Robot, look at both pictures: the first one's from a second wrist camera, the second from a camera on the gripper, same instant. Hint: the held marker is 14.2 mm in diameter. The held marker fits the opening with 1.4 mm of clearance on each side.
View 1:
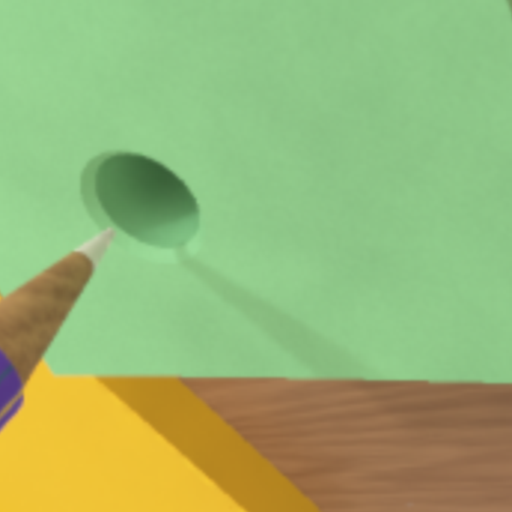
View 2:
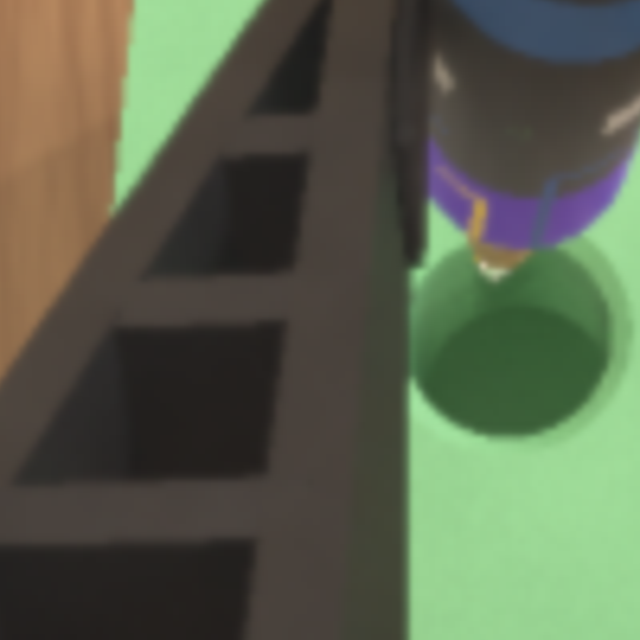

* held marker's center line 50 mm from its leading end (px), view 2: (540, 61)
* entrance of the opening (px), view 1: (141, 208)
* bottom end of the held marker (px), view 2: (493, 269)
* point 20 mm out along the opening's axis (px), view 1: (74, 299)
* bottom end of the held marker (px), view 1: (111, 232)
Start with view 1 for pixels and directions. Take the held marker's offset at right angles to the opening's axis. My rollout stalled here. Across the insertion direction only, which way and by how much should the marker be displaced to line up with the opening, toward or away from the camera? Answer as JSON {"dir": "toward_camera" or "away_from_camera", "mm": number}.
{"dir": "toward_camera", "mm": 4.0}
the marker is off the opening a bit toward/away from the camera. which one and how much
away, 4.0 mm
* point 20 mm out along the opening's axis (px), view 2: (492, 266)
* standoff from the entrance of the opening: 3.7 mm
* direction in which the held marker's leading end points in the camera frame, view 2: [-0.11, 0.42, 0.90]
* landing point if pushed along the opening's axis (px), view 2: (495, 281)
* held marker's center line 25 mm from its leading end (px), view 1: (14, 333)
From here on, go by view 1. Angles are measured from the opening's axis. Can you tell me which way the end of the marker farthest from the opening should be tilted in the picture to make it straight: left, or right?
Right
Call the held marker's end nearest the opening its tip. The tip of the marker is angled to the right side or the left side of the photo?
It is angled to the right side.
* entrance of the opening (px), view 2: (506, 331)
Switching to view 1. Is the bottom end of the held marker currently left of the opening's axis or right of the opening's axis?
left
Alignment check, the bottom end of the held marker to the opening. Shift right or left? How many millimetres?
right, 1.4 mm
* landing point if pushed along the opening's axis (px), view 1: (122, 216)
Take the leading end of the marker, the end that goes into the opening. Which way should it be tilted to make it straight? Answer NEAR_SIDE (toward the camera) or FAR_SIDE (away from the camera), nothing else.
NEAR_SIDE
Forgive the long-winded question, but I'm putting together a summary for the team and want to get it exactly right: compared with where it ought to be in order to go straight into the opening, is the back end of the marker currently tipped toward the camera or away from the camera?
Toward
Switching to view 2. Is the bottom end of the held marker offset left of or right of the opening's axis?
left
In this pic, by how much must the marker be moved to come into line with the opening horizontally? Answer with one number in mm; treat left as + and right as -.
-0.9 mm
